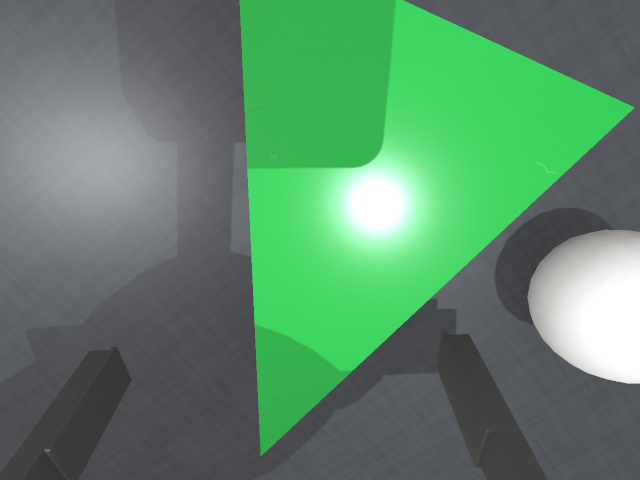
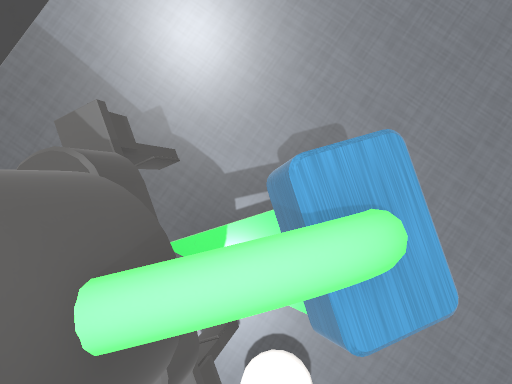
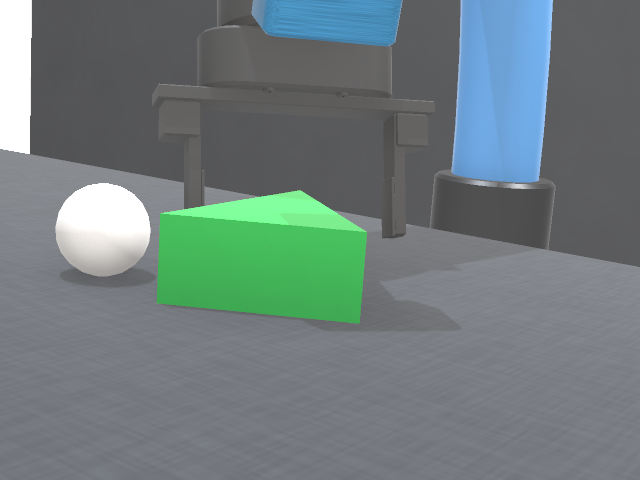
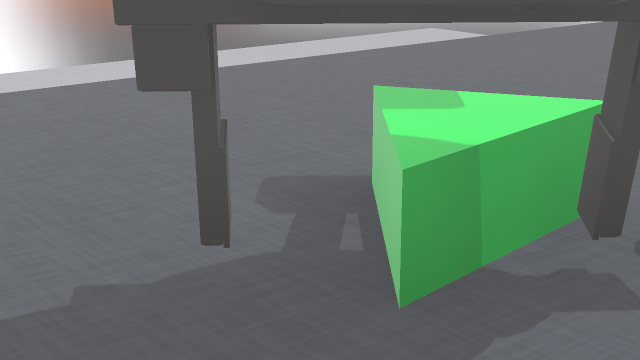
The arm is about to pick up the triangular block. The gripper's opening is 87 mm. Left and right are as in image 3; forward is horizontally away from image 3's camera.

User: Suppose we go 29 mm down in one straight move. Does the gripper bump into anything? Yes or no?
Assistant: Yes
